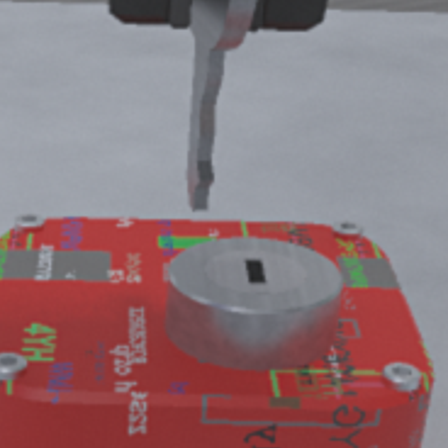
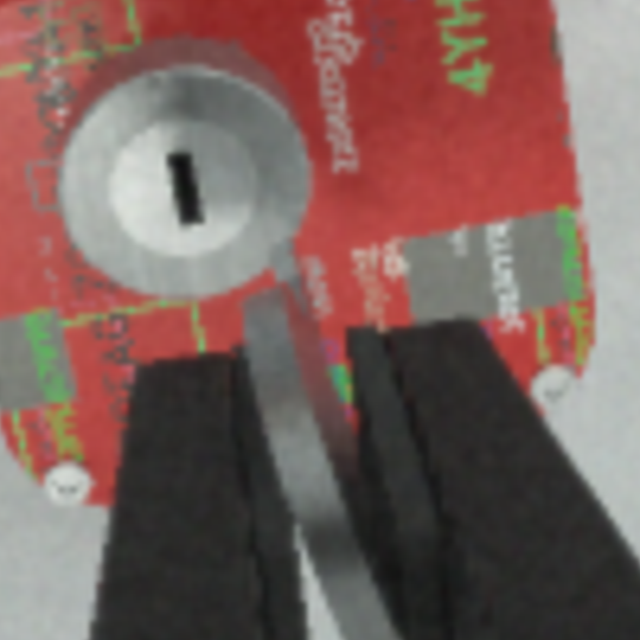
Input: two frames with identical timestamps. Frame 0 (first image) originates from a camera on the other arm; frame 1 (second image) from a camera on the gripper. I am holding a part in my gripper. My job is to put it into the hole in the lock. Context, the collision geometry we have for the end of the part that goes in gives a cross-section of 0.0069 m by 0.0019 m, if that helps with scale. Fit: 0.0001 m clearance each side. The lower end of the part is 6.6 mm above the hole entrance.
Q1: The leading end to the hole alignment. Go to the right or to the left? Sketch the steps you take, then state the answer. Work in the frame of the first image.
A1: Leading end at (198, 207), hole at (255, 271)
Gap along the axis ≈ 6.6 mm
Pushed straight in, it lands at (194, 255)
Its miss has a component of 61.8 px to the left
Scale that way ≈ 7.83 px/mm
Offset = 61.8 / 7.83 = 7.9 mm
Answer: right
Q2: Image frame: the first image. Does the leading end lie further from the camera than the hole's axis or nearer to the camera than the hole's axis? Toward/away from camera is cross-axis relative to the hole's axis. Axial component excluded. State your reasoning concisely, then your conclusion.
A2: The first image: leading end at (198, 207), hole at (255, 271)
The second image: leading end at (284, 252), hole at (184, 188)
Let g be the gap along the axis, d the offset away from the first image's camera, and s the offset to the right in the first image
s ≈ -7.9 mm
In the first image it looks 7.4 mm out along the axis: 0.91 g + 0.42 d + 0.01 s = 7.4
In the second image it looks 6.1 mm out along the axis: 0.42 g + 0.91 d = 6.1
Solving: g = 6.5 mm, d = 3.7 mm
Answer: further
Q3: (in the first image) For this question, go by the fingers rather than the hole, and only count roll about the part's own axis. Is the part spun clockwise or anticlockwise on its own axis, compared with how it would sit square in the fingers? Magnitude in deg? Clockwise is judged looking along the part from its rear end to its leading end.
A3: anticlockwise, 14 deg
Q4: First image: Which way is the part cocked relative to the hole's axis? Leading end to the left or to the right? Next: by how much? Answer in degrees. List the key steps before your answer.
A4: Leading end at (198, 207)
20 mm back along its center line: (209, 48)
If it were straight, that would be at (209, 48)
The difference has a component of 0.0 px to the right
At about 8.48 px/mm, that's 0.0 / 8.48 = 0.0 mm
Its rear end leans asin(0.0 / 20) = 0° that way
Answer: 0 deg
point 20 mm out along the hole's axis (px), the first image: (271, 116)
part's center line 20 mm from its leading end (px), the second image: (311, 378)
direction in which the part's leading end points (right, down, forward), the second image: [-0.06, -0.27, 0.96]
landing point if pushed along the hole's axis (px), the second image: (277, 217)
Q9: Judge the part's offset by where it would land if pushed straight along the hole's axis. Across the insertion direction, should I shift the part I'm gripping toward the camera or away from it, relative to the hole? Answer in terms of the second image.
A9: I should shift it toward the camera.
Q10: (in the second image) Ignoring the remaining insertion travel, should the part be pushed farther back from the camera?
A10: No.
